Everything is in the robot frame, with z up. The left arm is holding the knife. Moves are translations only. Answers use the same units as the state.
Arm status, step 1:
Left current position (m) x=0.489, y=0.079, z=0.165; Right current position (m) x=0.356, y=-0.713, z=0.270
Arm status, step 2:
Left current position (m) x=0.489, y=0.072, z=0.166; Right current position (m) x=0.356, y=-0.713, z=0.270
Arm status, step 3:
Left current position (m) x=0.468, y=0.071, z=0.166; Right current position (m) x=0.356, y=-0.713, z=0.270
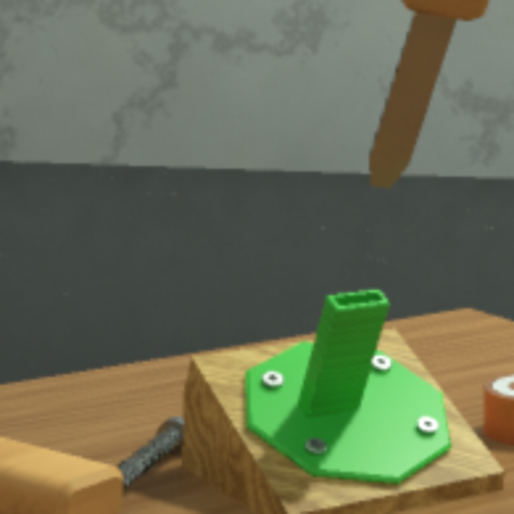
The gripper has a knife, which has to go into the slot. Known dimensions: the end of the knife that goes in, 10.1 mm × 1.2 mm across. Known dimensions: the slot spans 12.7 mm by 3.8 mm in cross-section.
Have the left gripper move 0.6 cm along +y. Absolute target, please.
x=0.468, y=0.077, z=0.166
